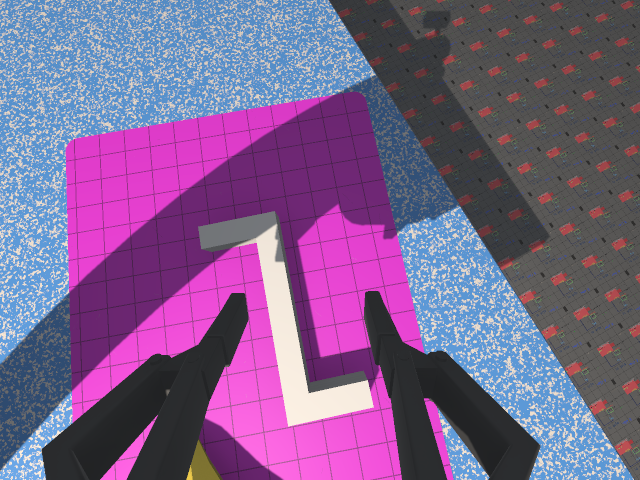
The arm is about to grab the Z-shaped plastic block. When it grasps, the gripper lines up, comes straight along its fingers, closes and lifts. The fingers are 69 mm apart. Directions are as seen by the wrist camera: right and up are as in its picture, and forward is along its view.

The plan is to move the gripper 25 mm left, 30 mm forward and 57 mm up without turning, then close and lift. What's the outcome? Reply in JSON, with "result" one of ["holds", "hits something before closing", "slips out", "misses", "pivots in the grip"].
{"result": "misses"}
